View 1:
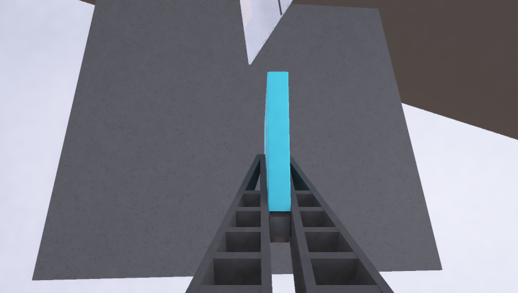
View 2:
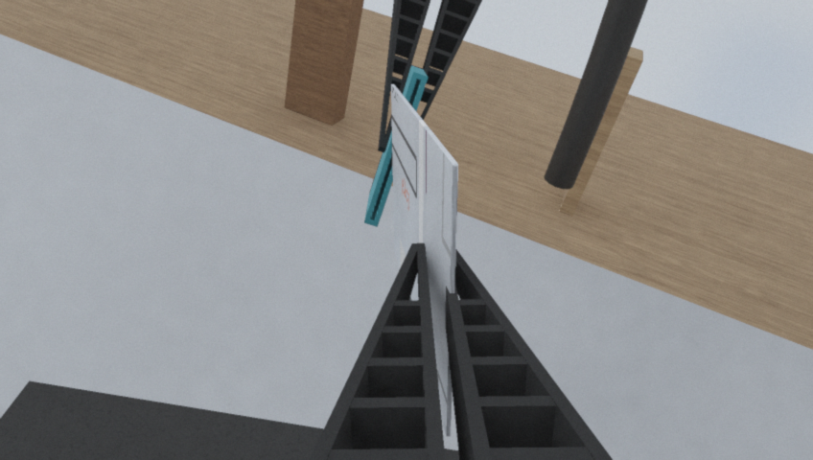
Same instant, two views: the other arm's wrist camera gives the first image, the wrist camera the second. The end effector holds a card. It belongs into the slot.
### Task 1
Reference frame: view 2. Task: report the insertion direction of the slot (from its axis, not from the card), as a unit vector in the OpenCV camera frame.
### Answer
[-0.01, -0.34, 0.94]
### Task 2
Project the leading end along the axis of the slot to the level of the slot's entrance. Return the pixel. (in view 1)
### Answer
(273, 108)
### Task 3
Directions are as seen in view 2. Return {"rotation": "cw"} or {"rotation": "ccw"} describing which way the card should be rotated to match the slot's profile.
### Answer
{"rotation": "cw"}
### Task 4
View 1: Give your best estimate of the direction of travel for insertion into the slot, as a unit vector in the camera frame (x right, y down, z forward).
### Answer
[0.00, 0.98, -0.22]
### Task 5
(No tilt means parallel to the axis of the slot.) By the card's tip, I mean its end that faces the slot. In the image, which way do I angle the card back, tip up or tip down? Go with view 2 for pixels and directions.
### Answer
Tip down
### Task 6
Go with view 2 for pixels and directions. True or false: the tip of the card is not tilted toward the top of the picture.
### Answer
False
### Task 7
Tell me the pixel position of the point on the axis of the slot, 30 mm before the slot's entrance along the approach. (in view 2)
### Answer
(394, 173)
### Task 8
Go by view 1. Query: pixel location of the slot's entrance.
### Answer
(273, 108)
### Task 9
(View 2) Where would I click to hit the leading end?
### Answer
(394, 172)
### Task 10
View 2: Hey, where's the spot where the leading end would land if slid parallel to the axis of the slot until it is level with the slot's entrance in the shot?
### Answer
(394, 152)
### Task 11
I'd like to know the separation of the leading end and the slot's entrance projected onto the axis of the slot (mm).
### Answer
29
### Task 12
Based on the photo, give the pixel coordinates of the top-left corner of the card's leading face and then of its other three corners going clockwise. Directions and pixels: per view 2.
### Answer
(391, 89), (394, 89), (396, 246), (394, 246)
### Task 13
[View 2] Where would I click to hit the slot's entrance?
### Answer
(394, 153)
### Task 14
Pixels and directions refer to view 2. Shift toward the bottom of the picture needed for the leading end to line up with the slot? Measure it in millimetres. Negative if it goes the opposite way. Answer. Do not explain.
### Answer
0
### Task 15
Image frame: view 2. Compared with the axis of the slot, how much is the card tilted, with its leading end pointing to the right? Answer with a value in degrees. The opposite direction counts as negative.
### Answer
-7
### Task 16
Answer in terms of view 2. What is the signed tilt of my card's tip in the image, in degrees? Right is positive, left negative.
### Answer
-7°
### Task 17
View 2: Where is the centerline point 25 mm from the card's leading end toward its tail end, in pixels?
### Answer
(404, 198)
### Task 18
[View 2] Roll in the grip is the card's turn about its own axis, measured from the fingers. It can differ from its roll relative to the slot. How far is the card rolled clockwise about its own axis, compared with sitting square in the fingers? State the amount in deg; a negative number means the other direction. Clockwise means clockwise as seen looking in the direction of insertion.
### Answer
0
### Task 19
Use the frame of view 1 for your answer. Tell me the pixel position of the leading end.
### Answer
(272, 29)
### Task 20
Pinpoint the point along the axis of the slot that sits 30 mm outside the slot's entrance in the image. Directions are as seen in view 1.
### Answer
(272, 28)
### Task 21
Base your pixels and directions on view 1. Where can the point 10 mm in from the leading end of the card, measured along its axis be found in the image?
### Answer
(268, 4)
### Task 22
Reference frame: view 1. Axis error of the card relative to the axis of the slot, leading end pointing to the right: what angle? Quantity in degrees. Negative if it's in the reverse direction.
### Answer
8
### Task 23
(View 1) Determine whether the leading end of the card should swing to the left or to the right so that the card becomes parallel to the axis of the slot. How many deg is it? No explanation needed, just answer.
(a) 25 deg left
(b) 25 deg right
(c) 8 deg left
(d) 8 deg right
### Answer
c
